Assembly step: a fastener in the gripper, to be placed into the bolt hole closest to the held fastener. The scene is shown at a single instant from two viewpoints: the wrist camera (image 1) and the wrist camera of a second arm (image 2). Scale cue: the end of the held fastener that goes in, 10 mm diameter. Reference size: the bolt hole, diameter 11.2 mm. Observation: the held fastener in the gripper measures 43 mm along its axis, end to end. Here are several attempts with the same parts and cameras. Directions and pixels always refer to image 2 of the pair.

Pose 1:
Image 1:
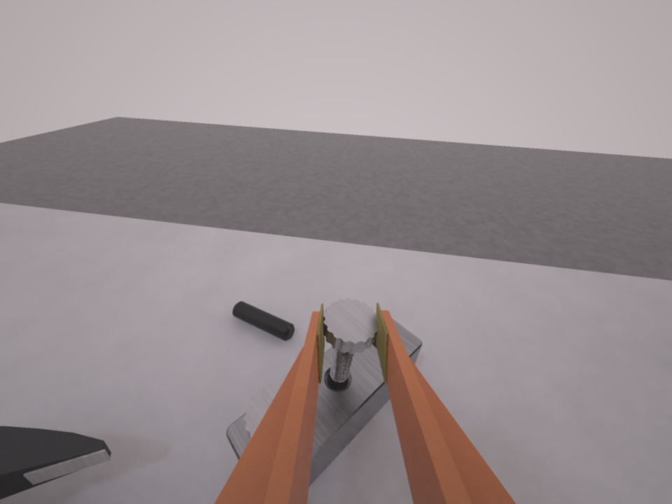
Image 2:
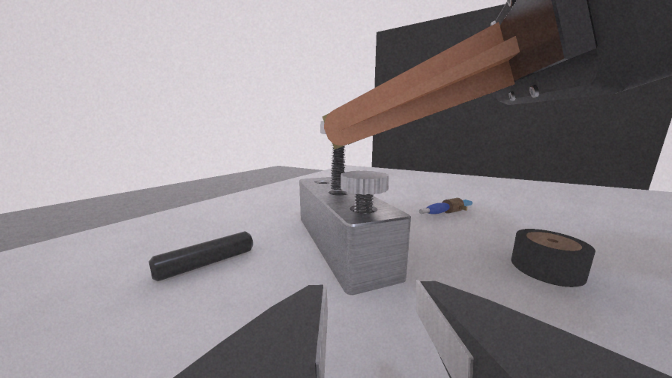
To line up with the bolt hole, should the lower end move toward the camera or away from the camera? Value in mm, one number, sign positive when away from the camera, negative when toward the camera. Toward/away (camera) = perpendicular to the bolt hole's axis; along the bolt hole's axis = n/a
-1.2
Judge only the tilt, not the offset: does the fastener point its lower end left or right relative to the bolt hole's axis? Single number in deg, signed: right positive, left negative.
-2
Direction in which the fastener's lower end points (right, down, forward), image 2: [-0.03, 0.98, 0.17]

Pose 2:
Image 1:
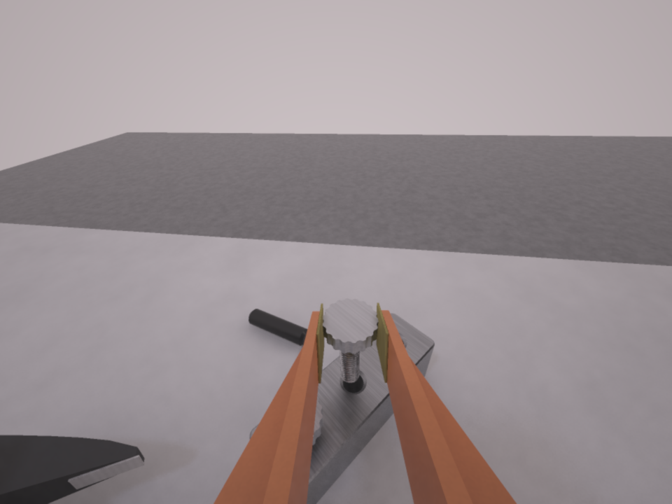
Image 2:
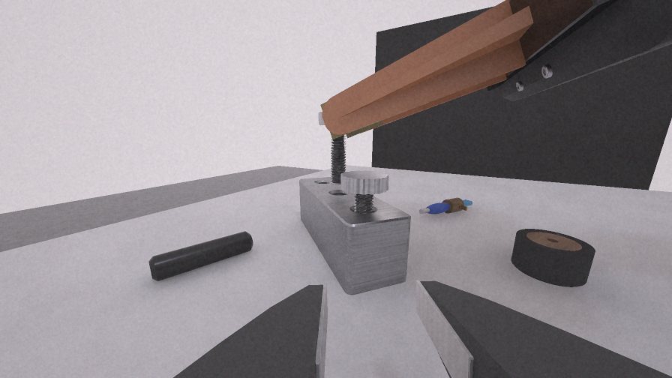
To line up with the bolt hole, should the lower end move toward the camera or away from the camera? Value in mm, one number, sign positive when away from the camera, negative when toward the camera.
1.7
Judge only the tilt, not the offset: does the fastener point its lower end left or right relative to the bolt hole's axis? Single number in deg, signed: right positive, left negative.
0
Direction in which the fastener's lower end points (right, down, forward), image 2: [0.00, 0.97, 0.24]
